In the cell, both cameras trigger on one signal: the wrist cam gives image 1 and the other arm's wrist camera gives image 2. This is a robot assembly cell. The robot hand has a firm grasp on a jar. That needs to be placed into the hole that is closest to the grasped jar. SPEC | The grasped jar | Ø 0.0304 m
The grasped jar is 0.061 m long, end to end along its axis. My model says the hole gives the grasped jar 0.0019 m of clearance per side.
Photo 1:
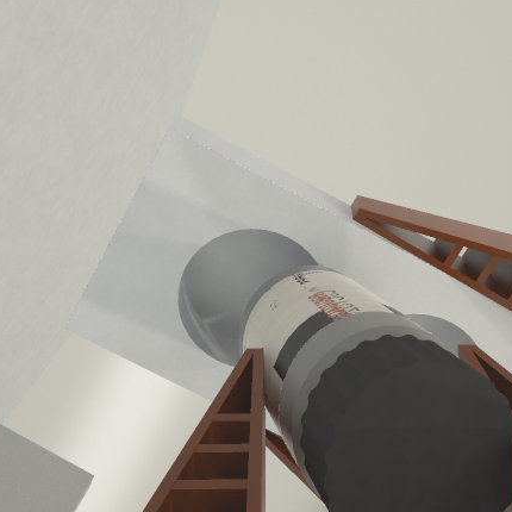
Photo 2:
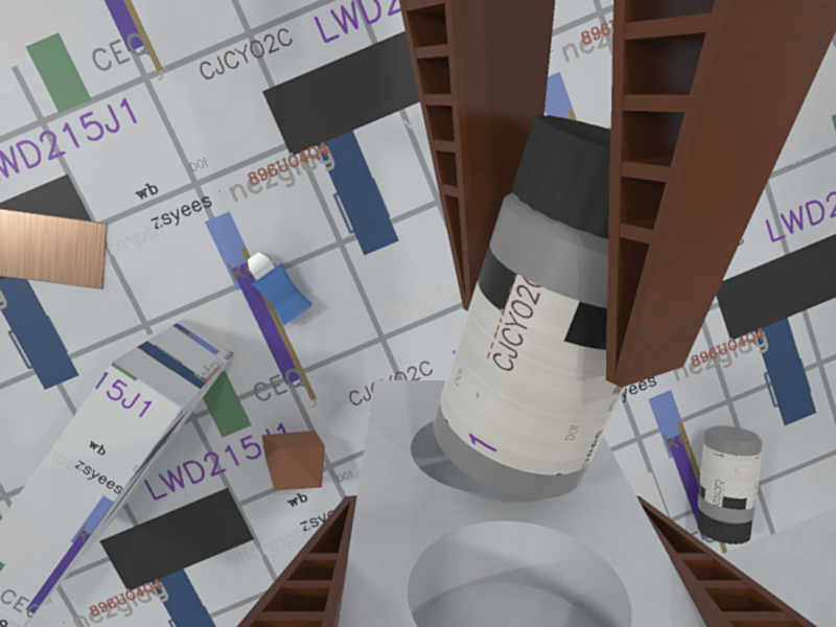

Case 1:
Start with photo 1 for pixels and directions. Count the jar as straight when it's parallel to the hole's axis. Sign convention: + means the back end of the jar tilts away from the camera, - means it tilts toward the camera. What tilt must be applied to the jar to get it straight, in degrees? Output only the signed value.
+9
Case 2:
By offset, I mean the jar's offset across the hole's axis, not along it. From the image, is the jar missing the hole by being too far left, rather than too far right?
No
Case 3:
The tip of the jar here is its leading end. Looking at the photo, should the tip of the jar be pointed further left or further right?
It should be pointed further right.
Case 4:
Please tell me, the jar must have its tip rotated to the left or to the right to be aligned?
To the right.
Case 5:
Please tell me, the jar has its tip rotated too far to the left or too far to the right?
Too far to the left.
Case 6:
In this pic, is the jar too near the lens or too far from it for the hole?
Too far
